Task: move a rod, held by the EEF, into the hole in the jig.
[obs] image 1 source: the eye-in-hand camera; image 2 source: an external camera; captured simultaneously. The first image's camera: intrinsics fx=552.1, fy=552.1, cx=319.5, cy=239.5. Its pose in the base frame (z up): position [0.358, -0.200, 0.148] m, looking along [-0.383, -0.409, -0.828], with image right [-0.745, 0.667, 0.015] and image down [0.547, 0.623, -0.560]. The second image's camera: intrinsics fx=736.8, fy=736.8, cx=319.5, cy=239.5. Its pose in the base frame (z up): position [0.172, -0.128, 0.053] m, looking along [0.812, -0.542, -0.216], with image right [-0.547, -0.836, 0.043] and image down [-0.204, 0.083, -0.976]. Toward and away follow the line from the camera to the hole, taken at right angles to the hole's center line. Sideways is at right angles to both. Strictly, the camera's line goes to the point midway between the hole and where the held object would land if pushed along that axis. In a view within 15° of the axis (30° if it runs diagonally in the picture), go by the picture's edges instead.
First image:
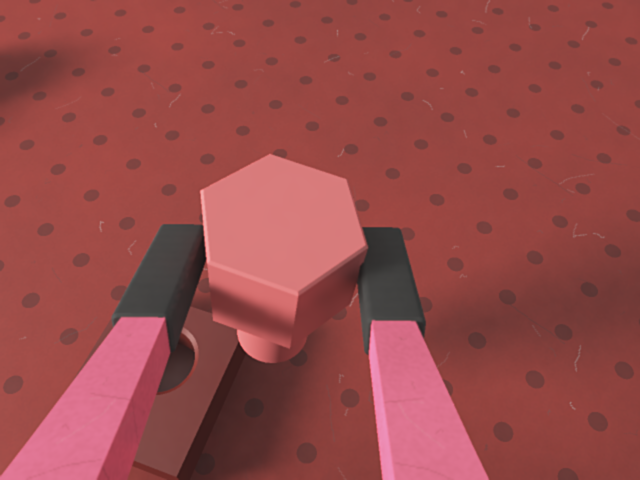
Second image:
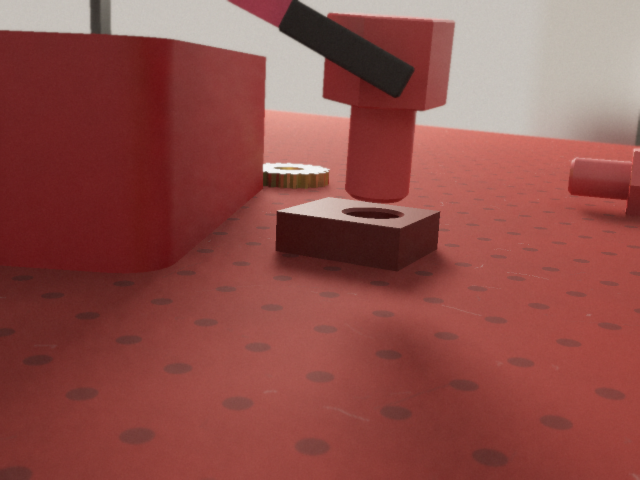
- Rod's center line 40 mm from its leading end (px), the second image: (389,43)
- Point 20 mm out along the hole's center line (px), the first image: (140,324)
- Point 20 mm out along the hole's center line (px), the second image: (376,148)
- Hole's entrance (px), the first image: (160,357)

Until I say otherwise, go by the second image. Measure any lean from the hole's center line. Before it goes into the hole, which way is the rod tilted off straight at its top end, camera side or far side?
Camera side
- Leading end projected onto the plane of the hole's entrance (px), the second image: (374,232)
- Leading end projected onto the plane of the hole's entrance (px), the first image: (274,348)
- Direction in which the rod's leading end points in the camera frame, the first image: [-0.11, 0.58, 0.81]
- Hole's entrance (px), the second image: (372,212)
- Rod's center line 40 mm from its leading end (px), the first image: (281,238)

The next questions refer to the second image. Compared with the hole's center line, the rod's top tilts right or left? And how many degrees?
Right, 1 degree
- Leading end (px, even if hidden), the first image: (272,332)
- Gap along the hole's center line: 10 mm

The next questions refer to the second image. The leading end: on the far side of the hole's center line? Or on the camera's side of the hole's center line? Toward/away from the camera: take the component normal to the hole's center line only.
Camera's side

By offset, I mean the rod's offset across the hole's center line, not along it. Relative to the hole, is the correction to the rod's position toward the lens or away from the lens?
Away from the lens
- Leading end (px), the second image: (376,196)
